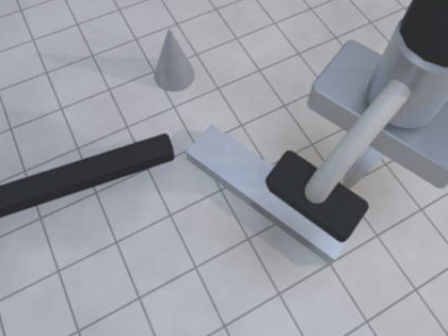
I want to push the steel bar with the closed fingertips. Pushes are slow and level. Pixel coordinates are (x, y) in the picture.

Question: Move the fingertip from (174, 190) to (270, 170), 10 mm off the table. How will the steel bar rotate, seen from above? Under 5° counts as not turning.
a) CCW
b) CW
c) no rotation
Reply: b
